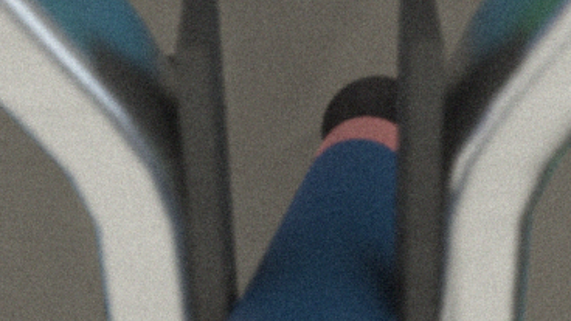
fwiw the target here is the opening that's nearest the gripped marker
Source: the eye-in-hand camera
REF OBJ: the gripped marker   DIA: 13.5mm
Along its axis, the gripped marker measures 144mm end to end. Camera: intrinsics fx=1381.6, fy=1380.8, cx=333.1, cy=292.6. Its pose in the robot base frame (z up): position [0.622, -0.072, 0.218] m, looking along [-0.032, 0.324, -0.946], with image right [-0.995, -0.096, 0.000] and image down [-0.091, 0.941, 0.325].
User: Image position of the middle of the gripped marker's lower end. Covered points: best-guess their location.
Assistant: (368, 166)
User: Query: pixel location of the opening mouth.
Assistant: (377, 131)
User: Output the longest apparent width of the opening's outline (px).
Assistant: 113 px
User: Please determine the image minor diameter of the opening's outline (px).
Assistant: 110 px
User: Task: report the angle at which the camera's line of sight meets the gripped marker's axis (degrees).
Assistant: 13 degrees
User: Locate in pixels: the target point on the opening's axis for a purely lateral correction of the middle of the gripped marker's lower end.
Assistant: (380, 152)
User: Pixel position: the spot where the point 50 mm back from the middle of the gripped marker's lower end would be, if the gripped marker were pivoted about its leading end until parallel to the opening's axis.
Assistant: (380, 290)
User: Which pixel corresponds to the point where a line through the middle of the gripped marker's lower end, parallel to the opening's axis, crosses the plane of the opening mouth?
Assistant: (366, 145)
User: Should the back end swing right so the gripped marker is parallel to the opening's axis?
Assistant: yes
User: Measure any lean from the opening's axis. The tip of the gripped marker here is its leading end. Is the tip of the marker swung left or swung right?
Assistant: It's swung right.
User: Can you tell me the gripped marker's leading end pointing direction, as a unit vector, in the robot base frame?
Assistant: [-0.10, 0.01, -0.99]
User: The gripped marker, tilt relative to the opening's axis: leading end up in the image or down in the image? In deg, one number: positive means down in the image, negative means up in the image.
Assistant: 1
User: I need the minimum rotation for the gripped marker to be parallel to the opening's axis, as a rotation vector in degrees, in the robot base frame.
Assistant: [-1, -6, 0]
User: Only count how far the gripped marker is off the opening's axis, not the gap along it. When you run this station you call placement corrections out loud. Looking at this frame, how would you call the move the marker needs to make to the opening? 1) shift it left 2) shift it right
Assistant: 2
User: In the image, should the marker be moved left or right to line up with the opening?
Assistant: Right
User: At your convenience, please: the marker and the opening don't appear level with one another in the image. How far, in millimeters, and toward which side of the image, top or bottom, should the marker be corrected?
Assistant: Toward the top, 2 mm
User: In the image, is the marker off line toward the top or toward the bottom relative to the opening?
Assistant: Toward the bottom
